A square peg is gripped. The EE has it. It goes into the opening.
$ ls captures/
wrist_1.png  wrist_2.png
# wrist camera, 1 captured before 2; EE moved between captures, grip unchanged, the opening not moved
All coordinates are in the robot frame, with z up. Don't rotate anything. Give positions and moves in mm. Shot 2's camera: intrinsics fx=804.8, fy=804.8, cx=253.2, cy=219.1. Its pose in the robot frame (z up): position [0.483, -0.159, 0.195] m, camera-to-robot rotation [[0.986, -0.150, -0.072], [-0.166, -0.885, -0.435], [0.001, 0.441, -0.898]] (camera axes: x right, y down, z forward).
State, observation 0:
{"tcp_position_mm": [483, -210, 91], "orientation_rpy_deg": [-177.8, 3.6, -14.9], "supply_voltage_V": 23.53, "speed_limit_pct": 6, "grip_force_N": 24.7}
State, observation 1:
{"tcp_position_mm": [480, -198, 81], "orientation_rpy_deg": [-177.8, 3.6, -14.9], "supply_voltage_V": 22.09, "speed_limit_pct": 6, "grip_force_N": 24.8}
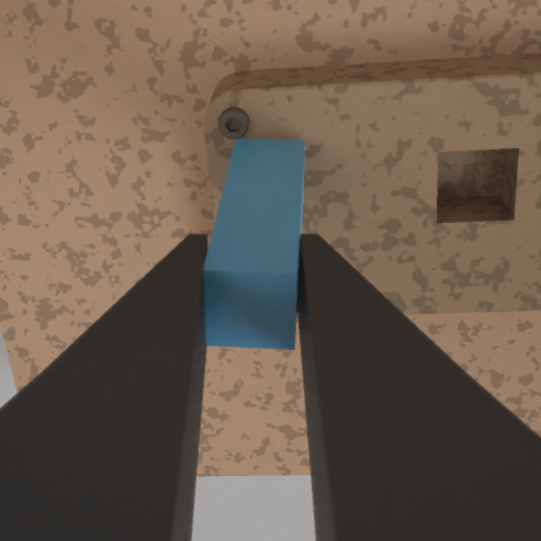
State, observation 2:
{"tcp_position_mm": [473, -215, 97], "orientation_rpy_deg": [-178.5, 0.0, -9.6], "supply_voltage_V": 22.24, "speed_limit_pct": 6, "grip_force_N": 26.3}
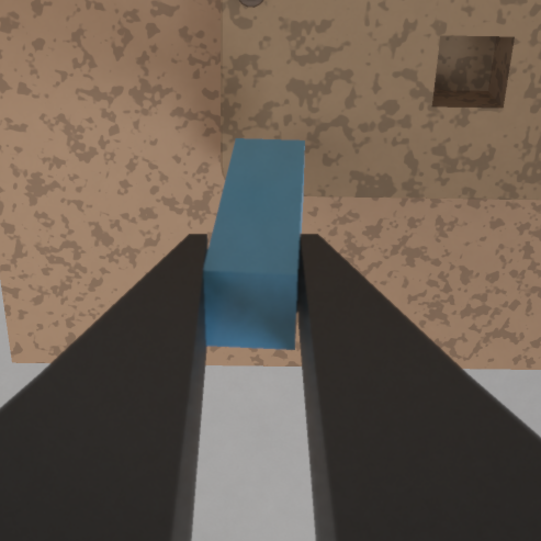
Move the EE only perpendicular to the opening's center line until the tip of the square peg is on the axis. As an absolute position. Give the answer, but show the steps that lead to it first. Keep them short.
Now at [473, -215, 97]
Move by [40, 7, 0]
x: 473 + 40 = 513
y: -215 + 7 = -208
z: 97 + 0 = 97
Answer: [513, -208, 97]
